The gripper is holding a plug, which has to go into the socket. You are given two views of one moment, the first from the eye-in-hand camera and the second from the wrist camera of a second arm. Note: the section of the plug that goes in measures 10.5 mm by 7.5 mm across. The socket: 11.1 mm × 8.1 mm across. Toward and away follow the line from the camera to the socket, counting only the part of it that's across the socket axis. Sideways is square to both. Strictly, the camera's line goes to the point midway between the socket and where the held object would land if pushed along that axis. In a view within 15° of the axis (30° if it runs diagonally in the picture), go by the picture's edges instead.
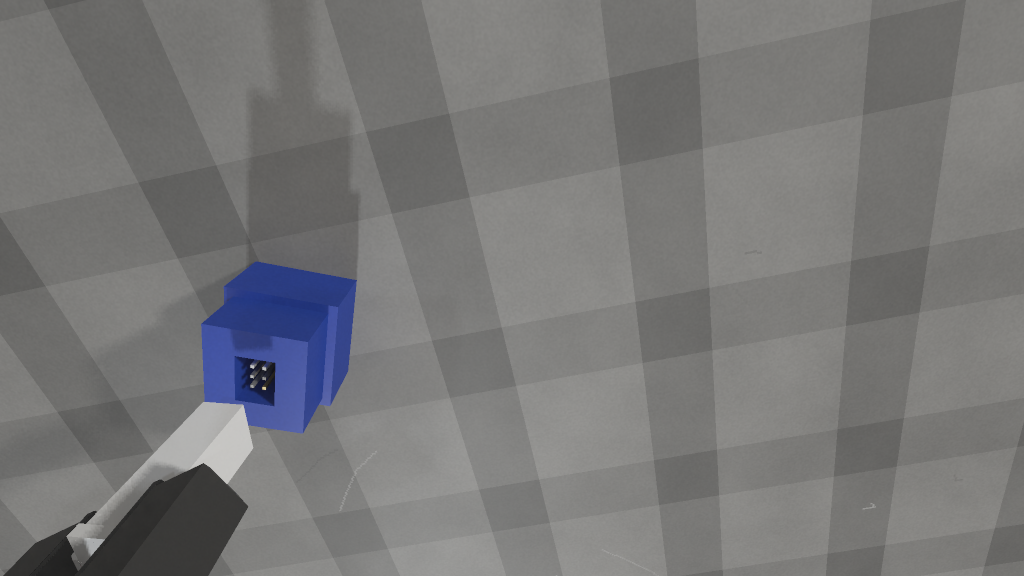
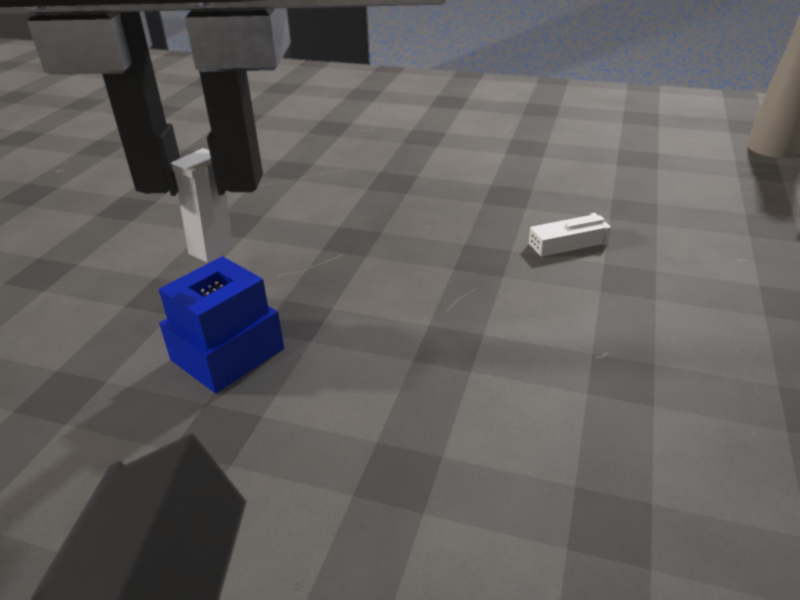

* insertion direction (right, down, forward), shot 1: [-0.02, -0.41, 0.91]
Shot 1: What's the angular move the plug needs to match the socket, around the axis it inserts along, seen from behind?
9 degrees clockwise
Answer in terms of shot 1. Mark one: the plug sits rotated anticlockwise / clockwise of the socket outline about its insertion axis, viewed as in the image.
anticlockwise
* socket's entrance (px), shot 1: (254, 381)
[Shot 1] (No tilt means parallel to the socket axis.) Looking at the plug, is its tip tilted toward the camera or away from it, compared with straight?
toward
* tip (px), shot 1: (229, 424)
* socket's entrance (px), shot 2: (211, 283)
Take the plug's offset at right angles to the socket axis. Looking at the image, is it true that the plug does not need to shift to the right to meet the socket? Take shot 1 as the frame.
Yes
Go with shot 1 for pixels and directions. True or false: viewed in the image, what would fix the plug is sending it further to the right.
False
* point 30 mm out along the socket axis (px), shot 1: (164, 496)
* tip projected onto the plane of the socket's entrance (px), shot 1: (255, 391)
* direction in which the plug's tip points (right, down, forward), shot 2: [-0.04, 0.80, 0.60]
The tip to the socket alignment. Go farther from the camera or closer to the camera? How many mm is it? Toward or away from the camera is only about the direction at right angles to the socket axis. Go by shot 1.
2.2 mm closer
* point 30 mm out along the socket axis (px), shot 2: (190, 194)
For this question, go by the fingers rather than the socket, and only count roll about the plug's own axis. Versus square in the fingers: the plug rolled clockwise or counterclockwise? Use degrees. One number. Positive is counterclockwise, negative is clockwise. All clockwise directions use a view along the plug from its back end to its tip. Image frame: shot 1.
-31
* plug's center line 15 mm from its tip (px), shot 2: (204, 206)
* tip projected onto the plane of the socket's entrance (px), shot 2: (217, 280)
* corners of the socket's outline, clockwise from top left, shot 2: (187, 287), (218, 271), (234, 280), (203, 297)
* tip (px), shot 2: (211, 251)
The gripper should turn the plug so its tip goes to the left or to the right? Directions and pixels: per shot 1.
So the tip goes to the left.
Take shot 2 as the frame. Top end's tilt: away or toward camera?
toward
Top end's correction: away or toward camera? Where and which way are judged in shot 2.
away
